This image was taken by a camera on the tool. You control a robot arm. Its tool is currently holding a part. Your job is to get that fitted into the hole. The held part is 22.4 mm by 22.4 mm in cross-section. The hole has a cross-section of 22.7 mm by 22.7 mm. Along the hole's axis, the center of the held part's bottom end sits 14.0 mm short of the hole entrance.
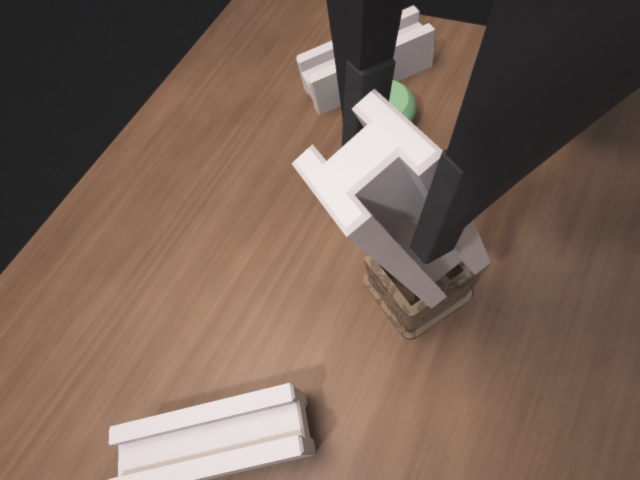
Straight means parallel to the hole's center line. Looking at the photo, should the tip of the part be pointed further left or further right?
It should be pointed further left.
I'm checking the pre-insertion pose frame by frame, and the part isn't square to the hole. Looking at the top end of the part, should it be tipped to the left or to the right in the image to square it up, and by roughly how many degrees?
To the right, about 15°
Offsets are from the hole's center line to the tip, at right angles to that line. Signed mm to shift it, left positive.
7 mm
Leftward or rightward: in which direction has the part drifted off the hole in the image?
Rightward
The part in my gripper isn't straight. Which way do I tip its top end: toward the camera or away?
Away from the camera.
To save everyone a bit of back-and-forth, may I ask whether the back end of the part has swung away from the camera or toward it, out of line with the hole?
Toward
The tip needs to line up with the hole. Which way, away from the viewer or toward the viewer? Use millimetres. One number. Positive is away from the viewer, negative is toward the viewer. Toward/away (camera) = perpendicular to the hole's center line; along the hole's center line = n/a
4
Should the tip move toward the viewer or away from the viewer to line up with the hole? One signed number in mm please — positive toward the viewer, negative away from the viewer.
-4
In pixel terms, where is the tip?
(438, 260)
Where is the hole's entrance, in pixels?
(417, 263)
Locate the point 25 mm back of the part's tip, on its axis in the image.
(418, 233)
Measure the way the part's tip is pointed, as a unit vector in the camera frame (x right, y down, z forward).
[0.46, 0.33, 0.83]
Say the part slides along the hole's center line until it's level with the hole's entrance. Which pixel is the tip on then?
(435, 276)
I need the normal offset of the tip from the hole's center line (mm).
8 mm
